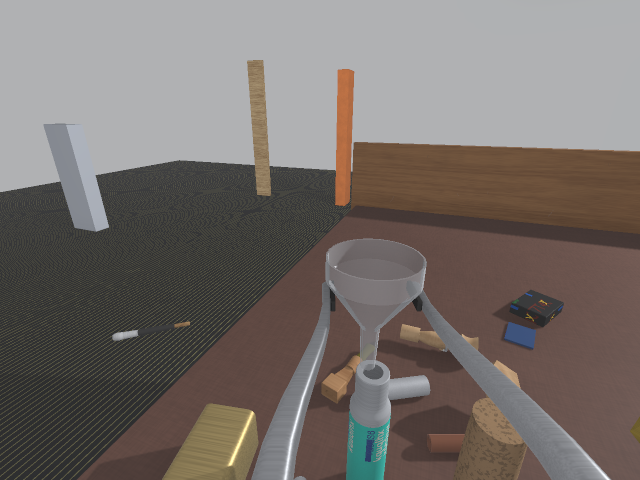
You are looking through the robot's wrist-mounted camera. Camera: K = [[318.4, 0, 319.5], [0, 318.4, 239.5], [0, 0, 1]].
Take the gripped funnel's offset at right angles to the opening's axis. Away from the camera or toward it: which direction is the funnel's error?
Toward the camera.
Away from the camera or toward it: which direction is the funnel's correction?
Away from the camera.
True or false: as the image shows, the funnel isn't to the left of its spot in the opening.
False
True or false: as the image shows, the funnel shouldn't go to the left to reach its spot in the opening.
True
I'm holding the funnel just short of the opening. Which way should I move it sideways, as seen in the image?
Right.
